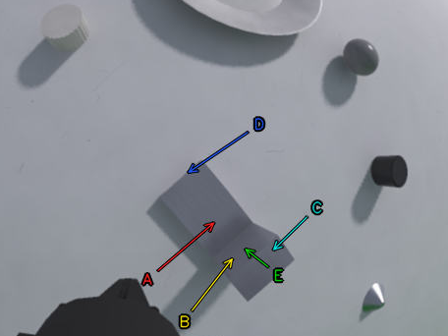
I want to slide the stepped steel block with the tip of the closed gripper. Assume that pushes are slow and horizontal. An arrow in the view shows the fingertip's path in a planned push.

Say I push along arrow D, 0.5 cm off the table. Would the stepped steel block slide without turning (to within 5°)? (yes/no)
no
